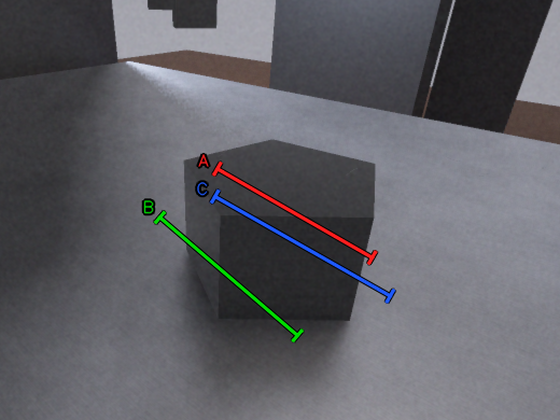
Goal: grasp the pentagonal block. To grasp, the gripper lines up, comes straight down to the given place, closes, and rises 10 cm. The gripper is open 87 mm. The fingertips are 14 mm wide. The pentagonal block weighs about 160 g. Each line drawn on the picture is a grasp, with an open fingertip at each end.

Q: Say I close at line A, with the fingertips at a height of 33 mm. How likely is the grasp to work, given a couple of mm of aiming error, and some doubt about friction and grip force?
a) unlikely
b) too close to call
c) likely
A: c
